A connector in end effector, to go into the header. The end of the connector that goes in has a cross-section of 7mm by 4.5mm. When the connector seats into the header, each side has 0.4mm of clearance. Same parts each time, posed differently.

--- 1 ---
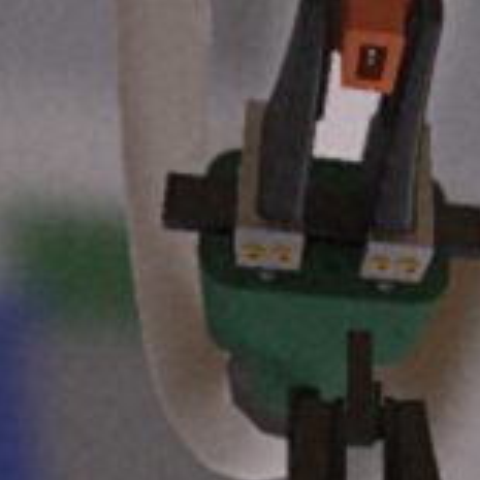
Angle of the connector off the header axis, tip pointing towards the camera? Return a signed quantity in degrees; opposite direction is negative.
1

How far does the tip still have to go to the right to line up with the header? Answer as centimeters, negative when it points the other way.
0.21

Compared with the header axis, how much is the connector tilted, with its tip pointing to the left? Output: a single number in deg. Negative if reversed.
0
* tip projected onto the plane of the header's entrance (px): [360, 101]

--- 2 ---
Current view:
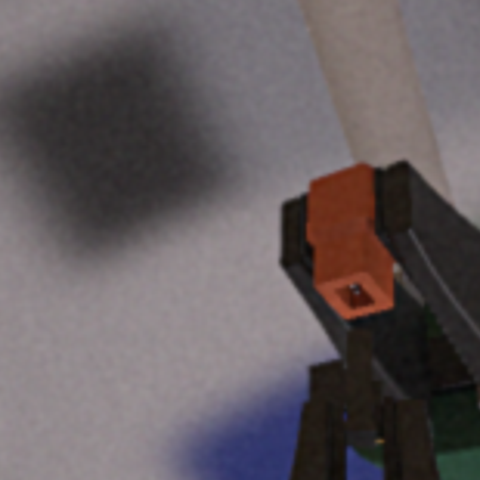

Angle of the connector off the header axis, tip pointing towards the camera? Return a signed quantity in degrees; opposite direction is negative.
1

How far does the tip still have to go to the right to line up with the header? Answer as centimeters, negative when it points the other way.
-0.08

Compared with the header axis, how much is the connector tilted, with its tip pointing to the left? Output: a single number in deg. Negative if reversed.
0
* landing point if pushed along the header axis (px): [359, 292]

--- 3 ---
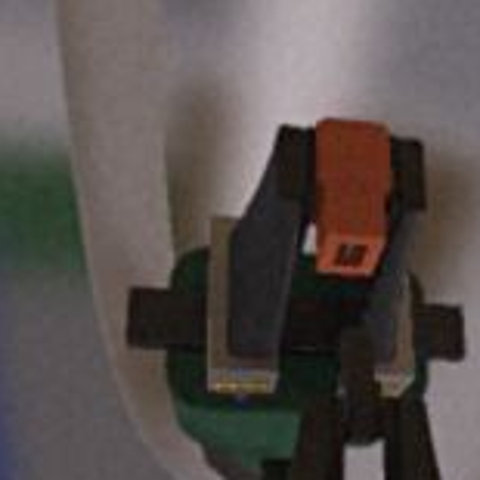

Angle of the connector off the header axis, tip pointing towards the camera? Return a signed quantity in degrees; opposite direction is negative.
7

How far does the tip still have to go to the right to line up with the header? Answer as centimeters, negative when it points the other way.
-0.02

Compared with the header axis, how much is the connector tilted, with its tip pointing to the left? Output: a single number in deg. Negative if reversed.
2
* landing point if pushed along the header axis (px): [351, 251]

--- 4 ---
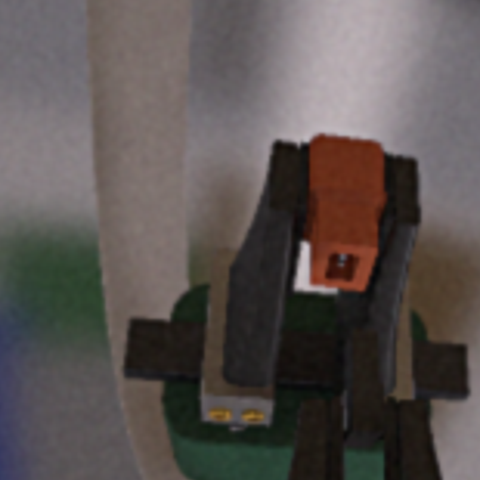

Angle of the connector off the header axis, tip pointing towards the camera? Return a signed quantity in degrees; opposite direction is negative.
3

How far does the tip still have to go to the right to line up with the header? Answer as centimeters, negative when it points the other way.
-0.33

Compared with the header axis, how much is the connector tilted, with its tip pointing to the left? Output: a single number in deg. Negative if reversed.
0
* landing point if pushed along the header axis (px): [360, 281]

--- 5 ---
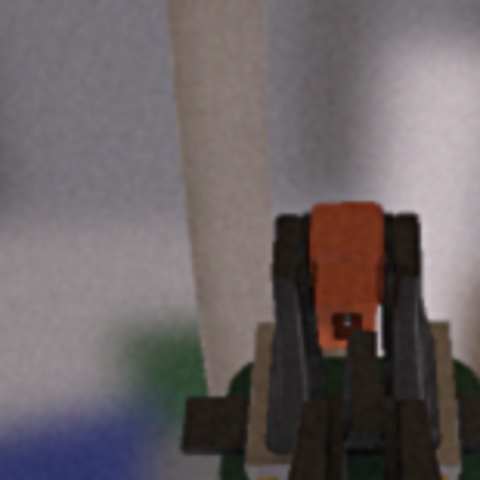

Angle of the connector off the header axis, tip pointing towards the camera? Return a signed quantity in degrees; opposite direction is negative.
8

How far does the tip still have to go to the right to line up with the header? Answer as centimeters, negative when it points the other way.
-0.24

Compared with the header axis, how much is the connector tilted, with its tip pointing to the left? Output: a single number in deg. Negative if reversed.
0
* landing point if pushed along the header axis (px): [361, 328]
